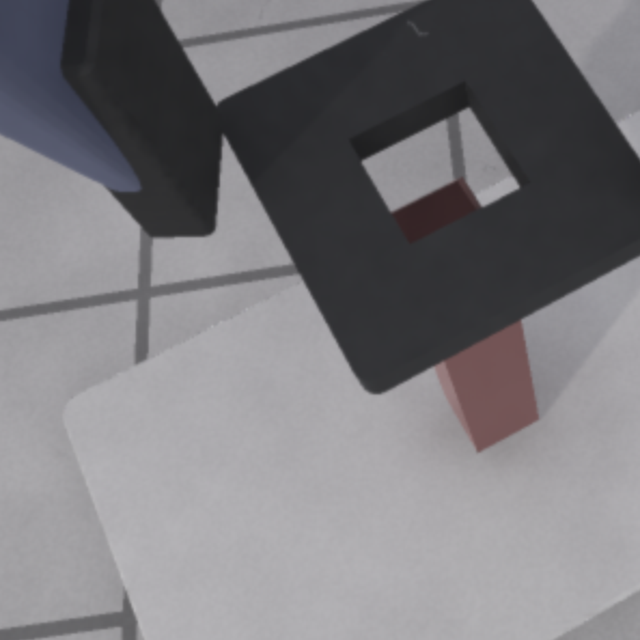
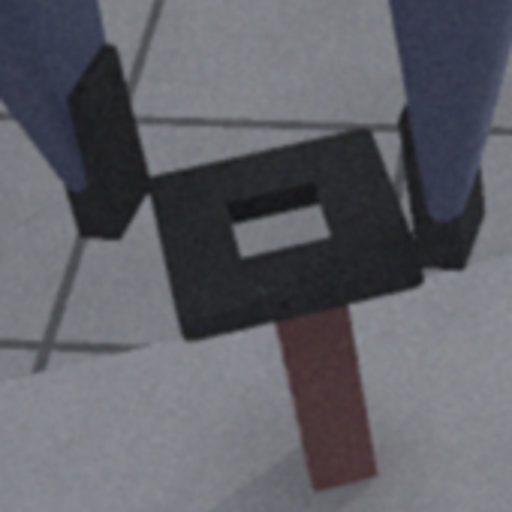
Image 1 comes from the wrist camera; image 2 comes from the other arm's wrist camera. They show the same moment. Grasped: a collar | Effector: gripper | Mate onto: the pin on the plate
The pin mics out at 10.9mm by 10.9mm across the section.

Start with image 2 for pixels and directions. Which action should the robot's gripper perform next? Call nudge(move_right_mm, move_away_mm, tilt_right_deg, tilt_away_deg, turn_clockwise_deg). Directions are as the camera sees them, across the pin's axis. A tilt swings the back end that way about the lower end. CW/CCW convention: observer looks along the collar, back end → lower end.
nudge(1.7, 0.2, 0, -8, 0)
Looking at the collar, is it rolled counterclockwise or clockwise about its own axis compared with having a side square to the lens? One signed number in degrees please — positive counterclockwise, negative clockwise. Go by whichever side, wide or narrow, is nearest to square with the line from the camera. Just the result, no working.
4
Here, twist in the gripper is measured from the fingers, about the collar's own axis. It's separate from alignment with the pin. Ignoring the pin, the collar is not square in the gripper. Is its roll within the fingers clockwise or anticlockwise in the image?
Anticlockwise
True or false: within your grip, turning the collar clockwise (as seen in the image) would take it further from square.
False
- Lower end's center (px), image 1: (443, 184)
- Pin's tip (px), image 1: (439, 227)
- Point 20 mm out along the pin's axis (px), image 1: (399, 91)
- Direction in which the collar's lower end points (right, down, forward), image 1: [0.02, 0.26, 0.97]
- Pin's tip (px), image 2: (300, 266)
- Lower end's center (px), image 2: (284, 242)
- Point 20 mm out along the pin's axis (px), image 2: (281, 170)
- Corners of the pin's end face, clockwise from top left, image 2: (264, 252), (324, 238), (337, 281), (276, 296)
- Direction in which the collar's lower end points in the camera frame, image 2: [0.09, 0.74, 0.67]
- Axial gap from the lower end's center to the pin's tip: 6.0 mm
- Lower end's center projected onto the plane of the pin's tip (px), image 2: (289, 270)
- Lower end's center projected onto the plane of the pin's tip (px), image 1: (452, 219)
